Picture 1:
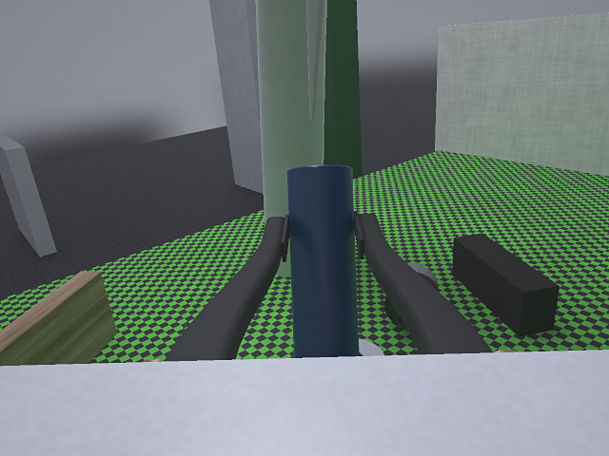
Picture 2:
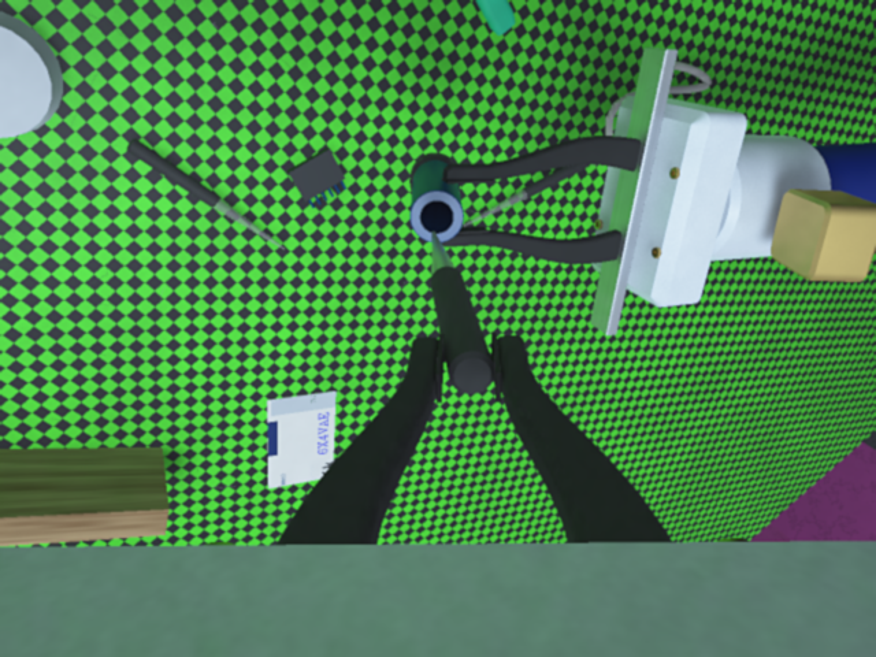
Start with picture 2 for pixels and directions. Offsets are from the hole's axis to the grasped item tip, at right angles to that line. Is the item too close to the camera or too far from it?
Too far
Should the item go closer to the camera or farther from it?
Closer
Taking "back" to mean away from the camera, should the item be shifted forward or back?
forward
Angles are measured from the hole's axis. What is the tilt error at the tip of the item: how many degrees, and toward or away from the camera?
3° away from the camera
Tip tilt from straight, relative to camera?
3° away from the camera.
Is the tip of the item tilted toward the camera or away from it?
away
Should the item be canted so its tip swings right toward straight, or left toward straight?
Right
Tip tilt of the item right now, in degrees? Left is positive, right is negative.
+3°
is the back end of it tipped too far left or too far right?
right
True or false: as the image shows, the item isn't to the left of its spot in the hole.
False
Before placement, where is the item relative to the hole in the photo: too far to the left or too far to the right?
It's too far to the left.
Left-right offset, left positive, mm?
1.4 mm
